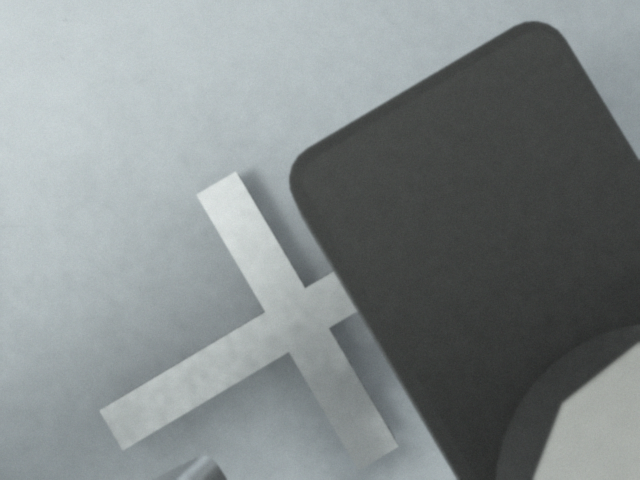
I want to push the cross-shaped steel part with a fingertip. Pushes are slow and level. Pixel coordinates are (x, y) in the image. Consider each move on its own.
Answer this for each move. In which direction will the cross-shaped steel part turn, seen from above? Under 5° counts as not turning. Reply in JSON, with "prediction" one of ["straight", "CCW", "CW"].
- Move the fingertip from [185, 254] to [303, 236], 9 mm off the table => {"prediction": "CW"}
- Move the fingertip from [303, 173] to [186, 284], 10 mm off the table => {"prediction": "CCW"}
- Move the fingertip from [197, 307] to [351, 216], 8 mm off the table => {"prediction": "CW"}
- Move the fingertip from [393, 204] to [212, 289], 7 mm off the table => {"prediction": "CCW"}
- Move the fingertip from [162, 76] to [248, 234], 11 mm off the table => {"prediction": "straight"}
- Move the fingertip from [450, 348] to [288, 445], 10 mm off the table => {"prediction": "CW"}
